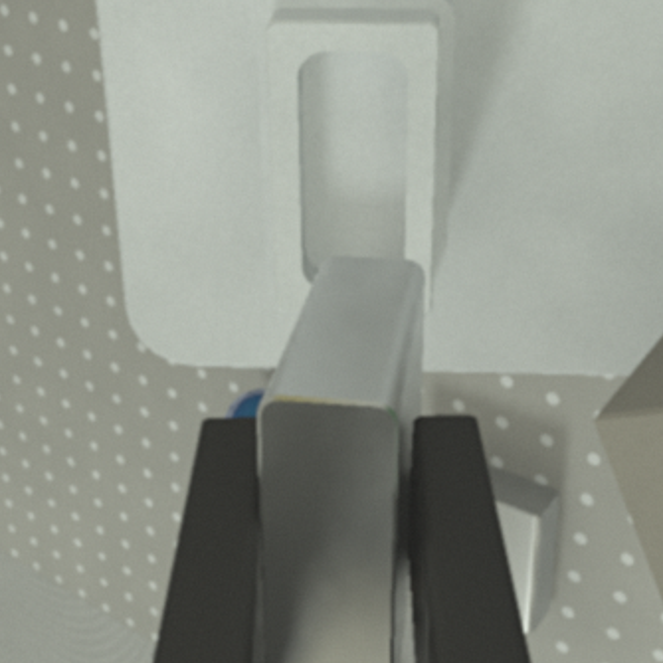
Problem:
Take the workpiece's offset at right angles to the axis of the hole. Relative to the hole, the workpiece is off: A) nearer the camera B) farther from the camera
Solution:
B
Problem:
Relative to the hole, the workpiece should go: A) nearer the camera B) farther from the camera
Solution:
A
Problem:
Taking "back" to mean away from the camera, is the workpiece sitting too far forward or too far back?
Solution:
too far back
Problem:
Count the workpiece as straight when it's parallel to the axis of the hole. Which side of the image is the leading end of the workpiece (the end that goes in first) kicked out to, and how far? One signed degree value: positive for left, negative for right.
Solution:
-5.0°
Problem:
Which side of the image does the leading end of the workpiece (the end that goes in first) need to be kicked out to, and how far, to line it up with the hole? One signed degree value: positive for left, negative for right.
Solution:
5.0°
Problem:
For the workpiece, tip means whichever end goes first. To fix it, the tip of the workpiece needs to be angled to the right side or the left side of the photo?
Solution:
It needs to be angled to the left side.
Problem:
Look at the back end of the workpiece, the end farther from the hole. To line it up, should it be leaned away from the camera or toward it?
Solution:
Away
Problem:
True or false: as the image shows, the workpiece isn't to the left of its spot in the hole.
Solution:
True
